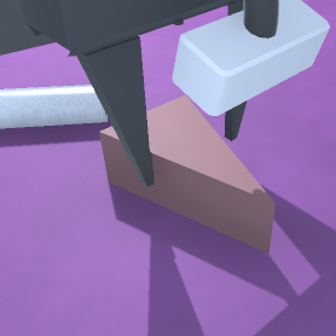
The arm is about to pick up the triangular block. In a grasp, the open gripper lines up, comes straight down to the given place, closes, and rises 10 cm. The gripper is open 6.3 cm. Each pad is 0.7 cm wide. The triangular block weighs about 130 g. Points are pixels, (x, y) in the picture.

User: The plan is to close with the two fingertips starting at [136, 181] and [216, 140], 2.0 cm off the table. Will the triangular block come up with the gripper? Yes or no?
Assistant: Yes
